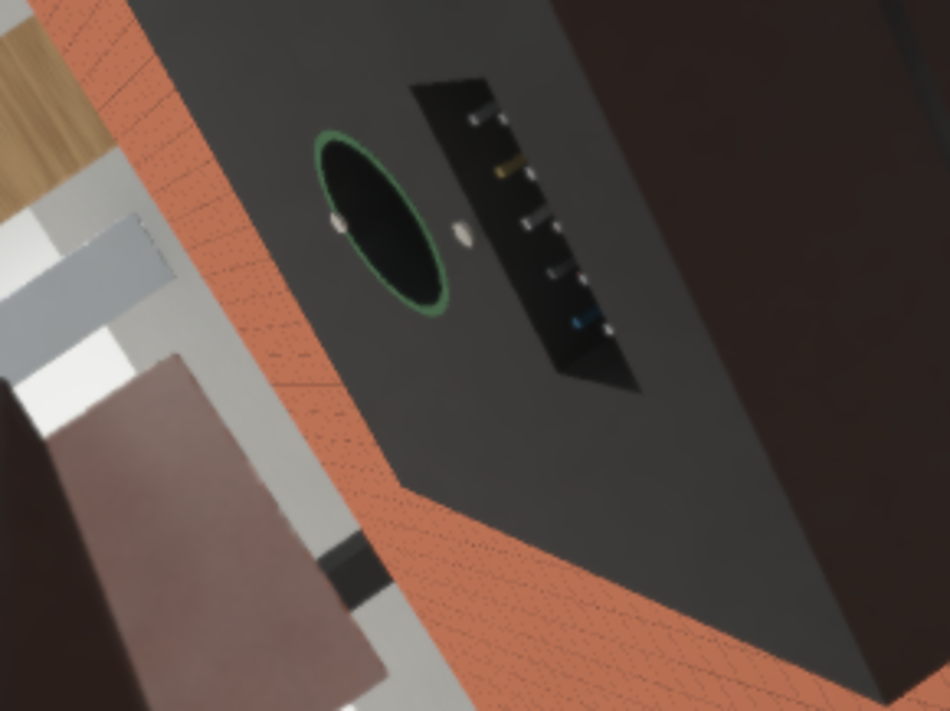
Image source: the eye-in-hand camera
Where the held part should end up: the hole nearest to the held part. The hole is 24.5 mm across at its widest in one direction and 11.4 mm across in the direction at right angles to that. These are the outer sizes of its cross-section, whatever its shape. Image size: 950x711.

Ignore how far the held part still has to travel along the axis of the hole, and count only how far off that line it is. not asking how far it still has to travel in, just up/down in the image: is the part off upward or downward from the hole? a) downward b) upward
a
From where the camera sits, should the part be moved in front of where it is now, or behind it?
behind
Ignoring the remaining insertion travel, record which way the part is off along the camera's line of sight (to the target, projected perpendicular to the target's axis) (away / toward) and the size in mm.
Toward, 6.0 mm
